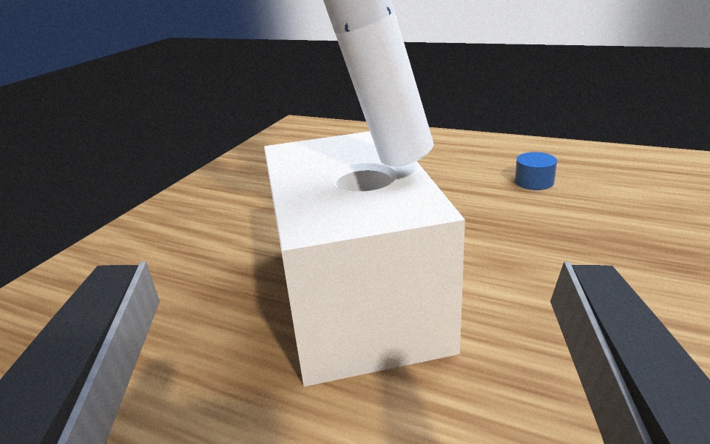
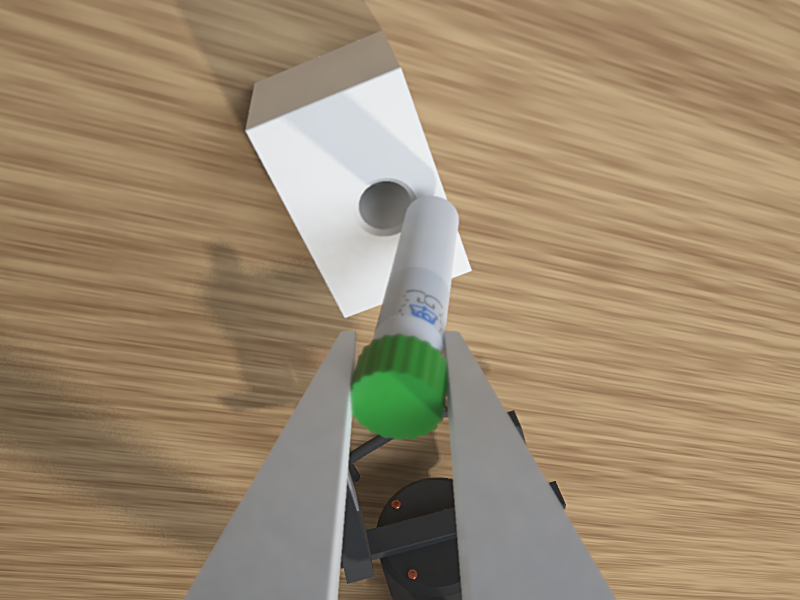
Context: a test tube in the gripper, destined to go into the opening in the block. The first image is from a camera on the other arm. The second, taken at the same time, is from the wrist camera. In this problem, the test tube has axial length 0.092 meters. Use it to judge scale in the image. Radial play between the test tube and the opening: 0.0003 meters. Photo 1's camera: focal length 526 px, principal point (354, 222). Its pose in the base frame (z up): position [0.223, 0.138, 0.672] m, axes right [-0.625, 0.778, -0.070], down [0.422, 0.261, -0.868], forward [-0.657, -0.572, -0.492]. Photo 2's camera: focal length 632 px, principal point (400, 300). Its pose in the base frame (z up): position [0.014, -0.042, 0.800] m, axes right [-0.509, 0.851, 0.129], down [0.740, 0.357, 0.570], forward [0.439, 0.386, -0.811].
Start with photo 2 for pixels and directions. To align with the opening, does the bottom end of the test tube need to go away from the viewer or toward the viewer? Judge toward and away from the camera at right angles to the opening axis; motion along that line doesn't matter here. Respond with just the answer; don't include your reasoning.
toward
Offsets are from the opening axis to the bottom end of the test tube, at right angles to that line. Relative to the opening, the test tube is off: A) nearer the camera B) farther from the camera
B
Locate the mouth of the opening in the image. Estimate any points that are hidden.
(385, 208)
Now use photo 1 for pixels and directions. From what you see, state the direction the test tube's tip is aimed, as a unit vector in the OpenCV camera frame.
[0.33, 0.82, 0.46]
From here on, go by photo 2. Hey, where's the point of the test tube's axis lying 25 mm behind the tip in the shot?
(424, 256)
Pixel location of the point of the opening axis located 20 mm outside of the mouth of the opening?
(392, 234)
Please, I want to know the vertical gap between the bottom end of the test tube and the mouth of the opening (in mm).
8.6
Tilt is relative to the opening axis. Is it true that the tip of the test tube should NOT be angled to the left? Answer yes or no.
no
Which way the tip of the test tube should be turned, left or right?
It should be turned to the left.
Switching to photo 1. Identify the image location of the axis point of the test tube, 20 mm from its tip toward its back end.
(389, 99)
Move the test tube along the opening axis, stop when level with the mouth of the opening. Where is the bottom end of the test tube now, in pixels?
(407, 177)
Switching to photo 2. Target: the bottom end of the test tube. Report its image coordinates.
(432, 218)
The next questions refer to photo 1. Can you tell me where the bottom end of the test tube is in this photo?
(407, 154)
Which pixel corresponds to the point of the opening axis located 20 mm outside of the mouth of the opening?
(359, 122)
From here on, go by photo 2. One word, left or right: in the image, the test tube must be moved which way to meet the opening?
left
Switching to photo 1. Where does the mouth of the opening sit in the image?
(363, 176)
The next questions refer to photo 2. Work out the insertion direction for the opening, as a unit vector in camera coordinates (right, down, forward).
[-0.13, -0.57, 0.81]
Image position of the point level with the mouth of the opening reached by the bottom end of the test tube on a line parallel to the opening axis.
(428, 207)
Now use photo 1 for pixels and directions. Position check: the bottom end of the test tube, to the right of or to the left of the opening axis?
right
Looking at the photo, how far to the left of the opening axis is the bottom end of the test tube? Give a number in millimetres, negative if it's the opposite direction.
-15.5
